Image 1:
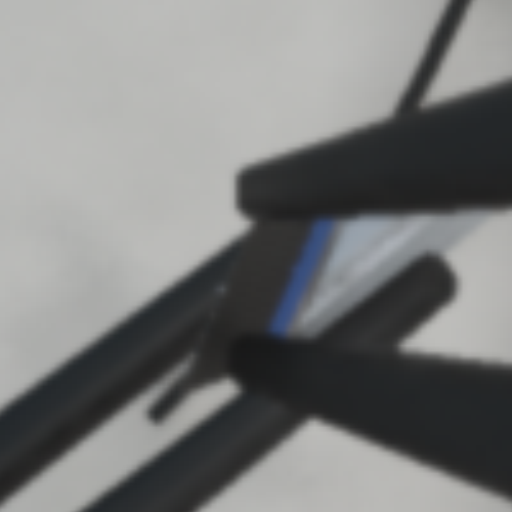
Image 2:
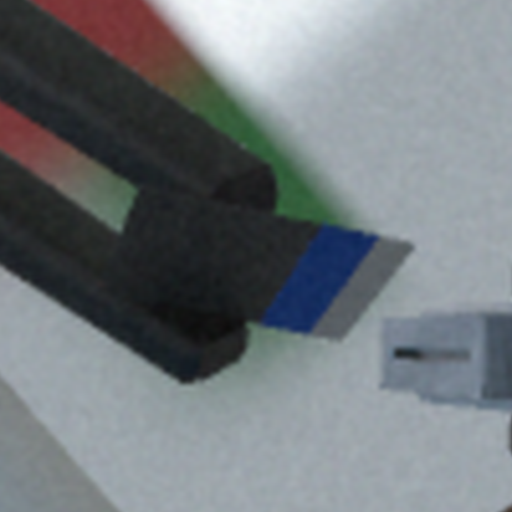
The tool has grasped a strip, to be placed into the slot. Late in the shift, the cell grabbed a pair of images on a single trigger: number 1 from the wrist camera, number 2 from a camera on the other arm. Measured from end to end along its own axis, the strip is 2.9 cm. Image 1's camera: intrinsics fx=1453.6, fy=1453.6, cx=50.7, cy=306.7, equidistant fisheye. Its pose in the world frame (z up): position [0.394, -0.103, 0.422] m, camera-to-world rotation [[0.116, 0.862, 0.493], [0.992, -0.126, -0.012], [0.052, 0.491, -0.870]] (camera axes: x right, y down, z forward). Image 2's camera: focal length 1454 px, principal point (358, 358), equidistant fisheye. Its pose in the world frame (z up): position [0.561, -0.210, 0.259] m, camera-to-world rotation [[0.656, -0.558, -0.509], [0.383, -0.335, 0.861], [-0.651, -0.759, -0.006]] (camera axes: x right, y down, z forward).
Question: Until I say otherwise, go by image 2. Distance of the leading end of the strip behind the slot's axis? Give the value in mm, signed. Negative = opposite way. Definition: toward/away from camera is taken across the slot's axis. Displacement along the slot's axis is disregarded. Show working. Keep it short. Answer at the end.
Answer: Image 2: leading end at (376, 295), slot at (427, 354)
Image 1: leading end at (316, 283), slot at (309, 248)
Let g be the gap along the axis, d the offset away from image 2's camera, and s the offset downward in image 2
s ≈ -6.3 mm
In image 2 it looks 5.7 mm out along the axis: 0.93 g + 0.37 d + 0.01 s = 5.7
In image 1 it looks -1.1 mm out along the axis: 0.5 g - 0.69 d + 0.52 s = -1.1
Solving: g = 5.8 mm, d = 1.0 mm
=> +1.0
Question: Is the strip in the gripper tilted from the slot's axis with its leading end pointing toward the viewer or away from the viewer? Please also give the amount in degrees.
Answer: toward, 2 deg
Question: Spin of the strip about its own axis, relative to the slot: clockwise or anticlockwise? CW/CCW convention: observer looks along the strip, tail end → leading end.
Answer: anticlockwise
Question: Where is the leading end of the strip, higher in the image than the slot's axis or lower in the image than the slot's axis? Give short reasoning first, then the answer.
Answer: Leading end at (376, 295), slot at (427, 354)
Gap along the axis ≈ 5.8 mm
Pushed straight in, it lands at (426, 297)
Its miss has a component of 57.7 px toward the top of the picture
Scale that way ≈ 9.13 px/mm
Offset = 57.7 / 9.13 = 6.3 mm
=> higher
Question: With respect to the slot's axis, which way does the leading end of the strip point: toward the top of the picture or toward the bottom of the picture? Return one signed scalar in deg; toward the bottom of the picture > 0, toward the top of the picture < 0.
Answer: +9
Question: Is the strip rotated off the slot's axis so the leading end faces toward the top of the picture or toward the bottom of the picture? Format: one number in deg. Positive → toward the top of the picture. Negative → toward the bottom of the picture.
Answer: -9
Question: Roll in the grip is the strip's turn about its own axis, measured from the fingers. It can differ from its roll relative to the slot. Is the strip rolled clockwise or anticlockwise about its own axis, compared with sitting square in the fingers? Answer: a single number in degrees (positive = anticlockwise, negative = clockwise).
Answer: -26
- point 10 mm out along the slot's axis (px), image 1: (270, 246)
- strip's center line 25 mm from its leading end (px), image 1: (229, 307)
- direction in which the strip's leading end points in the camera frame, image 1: [0.55, -0.12, 0.82]
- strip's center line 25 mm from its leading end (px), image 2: (151, 249)
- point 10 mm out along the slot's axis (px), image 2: (340, 352)
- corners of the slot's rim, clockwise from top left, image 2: (391, 349), (468, 350), (468, 361), (391, 359)
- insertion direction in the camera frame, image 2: [0.95, 0.02, 0.33]
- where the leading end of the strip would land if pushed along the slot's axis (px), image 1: (338, 283)
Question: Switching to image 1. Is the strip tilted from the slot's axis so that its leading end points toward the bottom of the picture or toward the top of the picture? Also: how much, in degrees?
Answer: up, 6 deg
